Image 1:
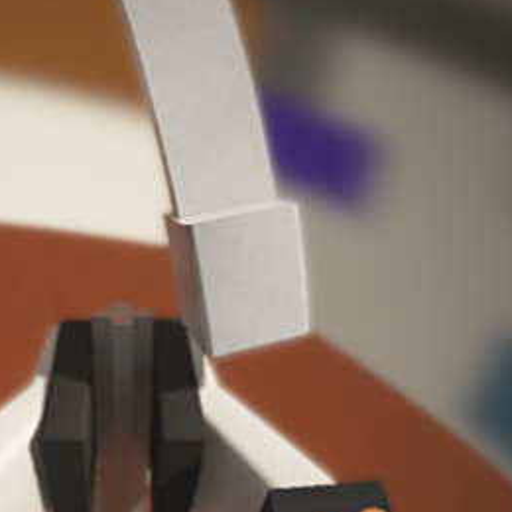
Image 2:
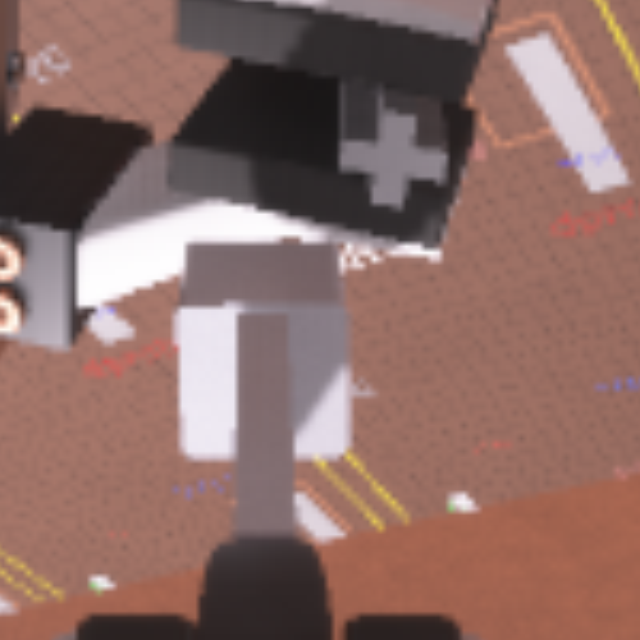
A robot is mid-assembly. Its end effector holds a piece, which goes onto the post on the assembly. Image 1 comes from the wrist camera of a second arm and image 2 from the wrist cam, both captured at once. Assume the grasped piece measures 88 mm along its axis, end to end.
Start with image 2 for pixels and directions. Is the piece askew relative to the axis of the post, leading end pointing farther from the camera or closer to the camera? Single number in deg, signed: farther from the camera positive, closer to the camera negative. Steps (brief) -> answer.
If it were straight, the piece would be seen about 33° from end-on
It's seen about 22° from end-on
Its rear end leans 33 - 22 = 11° closer to the camera, so its leading end points farther from the camera
Answer: 11
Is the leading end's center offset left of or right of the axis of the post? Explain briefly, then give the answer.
Leading end at (262, 309), post at (393, 160)
Gap along the axis ≈ 2.0 mm
Pushed straight on, it lands at (263, 299)
Its miss has a component of 127.9 px left
Scale that way ≈ 9.6 px/mm
Offset = 127.9 / 9.6 = 13.3 mm
Answer: left
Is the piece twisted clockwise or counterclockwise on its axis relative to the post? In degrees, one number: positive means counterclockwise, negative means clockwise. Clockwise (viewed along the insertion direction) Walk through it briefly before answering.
Across its leading end, its midline runs from (187, 310) to (338, 308)
Matched to the post, that would run from (187, 302) to (338, 316)
So it's rolled about 7° counterclockwise
Answer: 7
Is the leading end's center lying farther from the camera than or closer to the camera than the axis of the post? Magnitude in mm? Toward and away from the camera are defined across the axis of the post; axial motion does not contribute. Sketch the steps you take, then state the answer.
Image 2: leading end at (262, 309), post at (393, 160)
Image 1: leading end at (242, 327), post at (122, 313)
Let g be the gap along the axis, d the offset away from image 2's camera, and s the offset to the right in image 2
s ≈ -13.3 mm
In image 2 it looks 15.2 mm out along the axis: 0.46 g + 0.88 d + 0.08 s = 15.2
In image 1 it looks -2.3 mm out along the axis: 0.93 g + 0.04 d + 0.36 s = -2.3
Solving: g = 1.9 mm, d = 17.5 mm
Answer: 17.5 mm farther
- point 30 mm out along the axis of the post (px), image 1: (115, 140)
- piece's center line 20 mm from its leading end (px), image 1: (223, 198)
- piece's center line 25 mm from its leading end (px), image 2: (264, 412)
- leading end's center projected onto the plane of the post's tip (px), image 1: (241, 339)
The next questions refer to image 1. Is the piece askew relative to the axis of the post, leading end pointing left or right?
right
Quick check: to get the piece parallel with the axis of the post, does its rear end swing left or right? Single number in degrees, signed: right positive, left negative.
11
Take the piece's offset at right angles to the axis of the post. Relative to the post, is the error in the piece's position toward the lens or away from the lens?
Toward the lens
